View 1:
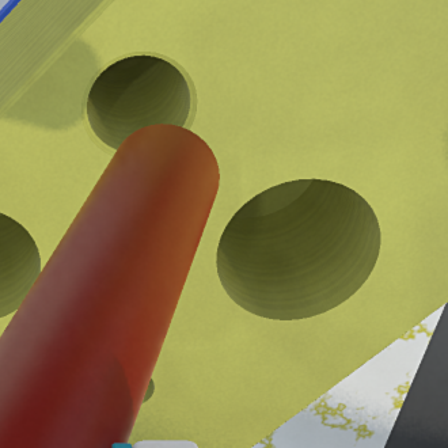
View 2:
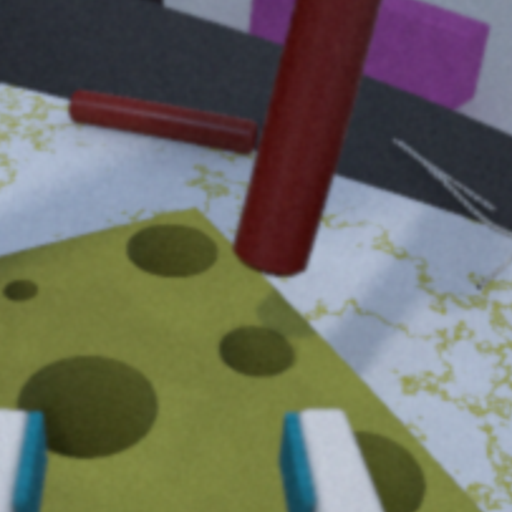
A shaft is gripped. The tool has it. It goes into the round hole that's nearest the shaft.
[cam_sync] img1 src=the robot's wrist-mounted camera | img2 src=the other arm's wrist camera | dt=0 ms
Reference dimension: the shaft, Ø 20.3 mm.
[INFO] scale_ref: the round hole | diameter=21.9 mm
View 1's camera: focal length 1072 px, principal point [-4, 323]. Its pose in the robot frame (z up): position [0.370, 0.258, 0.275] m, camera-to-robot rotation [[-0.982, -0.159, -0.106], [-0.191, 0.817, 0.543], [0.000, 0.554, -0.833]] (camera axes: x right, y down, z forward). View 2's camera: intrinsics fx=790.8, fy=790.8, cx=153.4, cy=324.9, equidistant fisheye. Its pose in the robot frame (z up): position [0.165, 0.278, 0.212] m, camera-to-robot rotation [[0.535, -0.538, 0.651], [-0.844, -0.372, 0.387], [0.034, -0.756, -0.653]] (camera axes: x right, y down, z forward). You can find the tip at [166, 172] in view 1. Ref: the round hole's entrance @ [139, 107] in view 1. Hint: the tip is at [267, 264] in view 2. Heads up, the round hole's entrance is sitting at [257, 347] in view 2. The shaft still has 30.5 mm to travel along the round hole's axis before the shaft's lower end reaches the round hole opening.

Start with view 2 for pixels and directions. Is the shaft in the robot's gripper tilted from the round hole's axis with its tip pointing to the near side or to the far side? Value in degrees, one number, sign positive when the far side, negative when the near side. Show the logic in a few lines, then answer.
If it were straight, the shaft would be seen about 54° from end-on
It's seen about 71° from end-on
Its tail end leans 71 - 54 = 17° to the far side, so its tip points to the near side
Answer: -17

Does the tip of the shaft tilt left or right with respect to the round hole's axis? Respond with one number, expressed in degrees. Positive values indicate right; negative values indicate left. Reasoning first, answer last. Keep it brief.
Tip at [267, 264]
50 mm back along its center line: [318, 77]
If it were straight, that would be at [292, 86]
The difference has a component of 25.2 px right
At about 4.27 px/mm, that's 25.2 / 4.27 = 5.9 mm
Its tail end leans asin(5.9 / 50) = 7° that way, so its tip points left
Answer: -7

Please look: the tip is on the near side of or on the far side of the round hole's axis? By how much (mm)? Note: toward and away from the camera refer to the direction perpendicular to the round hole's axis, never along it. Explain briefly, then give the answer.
View 2: tip at [267, 264], round hole at [257, 347]
View 1: tip at [166, 172], round hole at [139, 107]
Let g be the gap along the axis, d the offset away from view 2's camera, and s the offset to the right in view 2
s ≈ -0.7 mm
In view 2 it looks 21.7 mm out along the axis: 0.75 g + 0.66 d = 21.7
In view 1 it looks 1.5 mm across the axis (right is positive): -0.99 d + 0.16 s = 1.5
Solving: g = 30.4 mm, d = -1.6 mm
Answer: Near side, 1.6 mm
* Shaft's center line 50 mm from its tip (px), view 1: [108, 291]
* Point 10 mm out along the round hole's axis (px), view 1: [144, 126]
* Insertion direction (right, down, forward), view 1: [0.00, -0.55, 0.83]
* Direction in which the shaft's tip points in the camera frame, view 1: [0.30, -0.47, 0.83]
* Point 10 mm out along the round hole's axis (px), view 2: [261, 320]
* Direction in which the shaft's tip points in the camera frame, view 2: [-0.21, 0.88, 0.42]
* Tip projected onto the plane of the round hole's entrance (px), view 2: [254, 351]
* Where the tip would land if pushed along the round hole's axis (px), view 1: [147, 109]

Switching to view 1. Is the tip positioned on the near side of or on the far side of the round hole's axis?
Far side
